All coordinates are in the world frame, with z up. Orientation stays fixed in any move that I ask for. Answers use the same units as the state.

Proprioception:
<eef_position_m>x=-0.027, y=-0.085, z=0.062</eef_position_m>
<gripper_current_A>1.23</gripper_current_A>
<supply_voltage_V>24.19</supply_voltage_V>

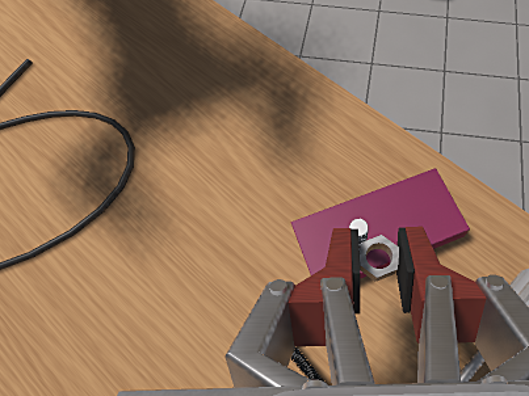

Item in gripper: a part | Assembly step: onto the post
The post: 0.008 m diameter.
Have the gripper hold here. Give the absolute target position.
x=-0.027, y=-0.085, z=0.062
